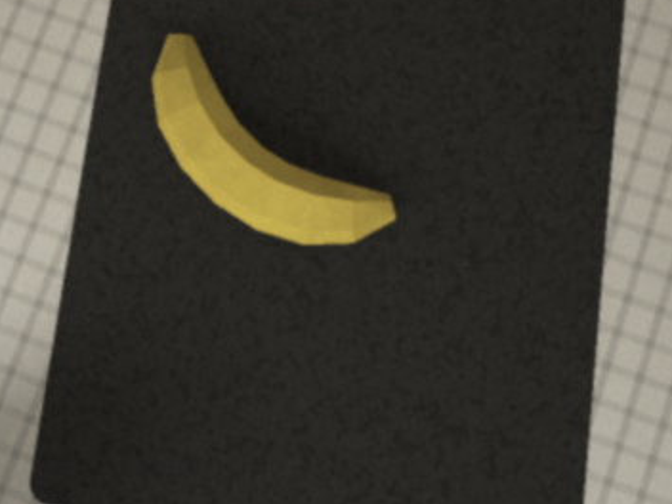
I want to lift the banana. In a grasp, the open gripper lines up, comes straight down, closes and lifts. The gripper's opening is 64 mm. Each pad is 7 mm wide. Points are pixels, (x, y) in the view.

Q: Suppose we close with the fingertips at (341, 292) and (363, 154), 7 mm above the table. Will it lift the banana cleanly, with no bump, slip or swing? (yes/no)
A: yes
